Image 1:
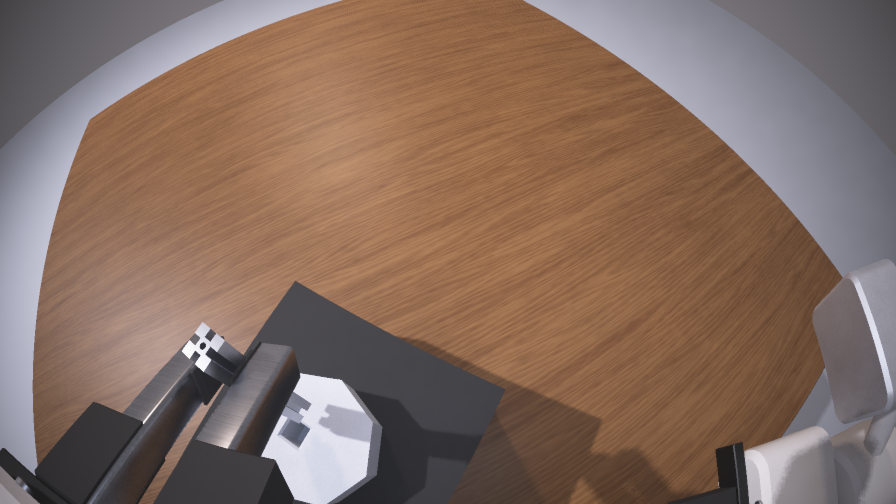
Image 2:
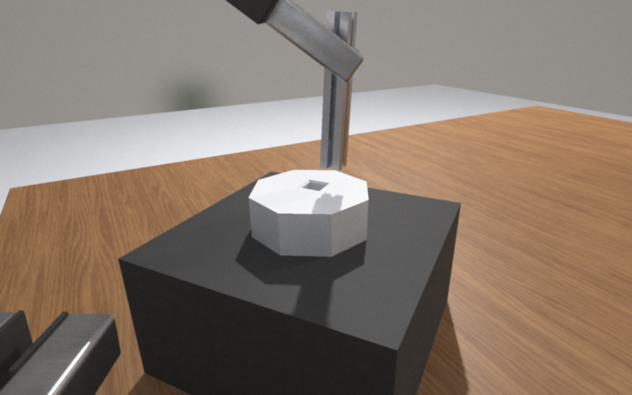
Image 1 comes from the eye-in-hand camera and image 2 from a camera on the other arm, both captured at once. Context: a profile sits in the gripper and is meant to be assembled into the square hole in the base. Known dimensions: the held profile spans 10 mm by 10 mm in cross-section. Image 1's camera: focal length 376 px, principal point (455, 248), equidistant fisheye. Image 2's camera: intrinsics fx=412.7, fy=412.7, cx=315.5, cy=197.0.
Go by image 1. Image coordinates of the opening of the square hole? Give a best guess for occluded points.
(294, 431)
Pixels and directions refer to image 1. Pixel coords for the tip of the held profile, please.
(296, 407)
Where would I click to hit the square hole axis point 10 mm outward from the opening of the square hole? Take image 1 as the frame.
(285, 429)
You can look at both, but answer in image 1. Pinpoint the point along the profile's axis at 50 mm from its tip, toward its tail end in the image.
(237, 370)
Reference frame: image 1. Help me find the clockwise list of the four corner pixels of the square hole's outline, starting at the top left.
(291, 415), (309, 428), (298, 447), (280, 434)
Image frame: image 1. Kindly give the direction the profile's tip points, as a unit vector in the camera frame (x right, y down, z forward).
[-0.02, 0.58, 0.82]
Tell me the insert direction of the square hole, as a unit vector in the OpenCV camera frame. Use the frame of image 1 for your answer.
[0.01, 0.54, 0.84]
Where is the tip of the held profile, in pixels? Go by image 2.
(333, 166)
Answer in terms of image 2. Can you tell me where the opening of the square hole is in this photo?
(313, 185)
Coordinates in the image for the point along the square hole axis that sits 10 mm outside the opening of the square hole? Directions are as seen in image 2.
(313, 166)
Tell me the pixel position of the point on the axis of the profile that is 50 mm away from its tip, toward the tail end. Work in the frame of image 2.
(339, 60)
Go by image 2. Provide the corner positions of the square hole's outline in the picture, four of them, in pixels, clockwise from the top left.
(300, 186), (309, 180), (327, 183), (318, 190)
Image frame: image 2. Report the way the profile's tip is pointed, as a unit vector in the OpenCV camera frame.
[-0.04, 0.91, 0.41]
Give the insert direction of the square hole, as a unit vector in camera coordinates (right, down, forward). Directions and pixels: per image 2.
[0.01, 0.92, 0.39]
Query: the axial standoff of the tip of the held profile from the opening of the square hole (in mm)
11.7 mm
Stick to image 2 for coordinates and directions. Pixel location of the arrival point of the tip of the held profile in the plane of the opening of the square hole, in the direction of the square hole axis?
(333, 188)
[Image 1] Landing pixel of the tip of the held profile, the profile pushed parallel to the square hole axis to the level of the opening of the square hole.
(306, 411)
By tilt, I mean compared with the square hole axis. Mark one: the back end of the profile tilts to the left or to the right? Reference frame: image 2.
right
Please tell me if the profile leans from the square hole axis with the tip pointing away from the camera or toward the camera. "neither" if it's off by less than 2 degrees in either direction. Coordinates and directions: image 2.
neither
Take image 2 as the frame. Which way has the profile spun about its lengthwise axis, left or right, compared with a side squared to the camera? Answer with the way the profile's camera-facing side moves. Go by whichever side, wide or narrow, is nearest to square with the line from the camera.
left
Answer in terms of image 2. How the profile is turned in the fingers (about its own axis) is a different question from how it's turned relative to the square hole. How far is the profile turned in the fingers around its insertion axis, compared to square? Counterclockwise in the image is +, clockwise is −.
-25°
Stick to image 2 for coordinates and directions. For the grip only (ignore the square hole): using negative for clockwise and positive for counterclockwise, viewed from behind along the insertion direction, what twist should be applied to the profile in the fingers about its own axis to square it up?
25°
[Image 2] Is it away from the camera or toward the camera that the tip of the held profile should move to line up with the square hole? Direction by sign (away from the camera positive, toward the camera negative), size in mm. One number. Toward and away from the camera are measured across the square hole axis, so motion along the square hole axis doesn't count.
4.6
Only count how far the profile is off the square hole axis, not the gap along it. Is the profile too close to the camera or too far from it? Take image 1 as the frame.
Too close
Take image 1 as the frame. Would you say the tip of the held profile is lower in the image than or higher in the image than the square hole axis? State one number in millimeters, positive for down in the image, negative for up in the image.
-10.5
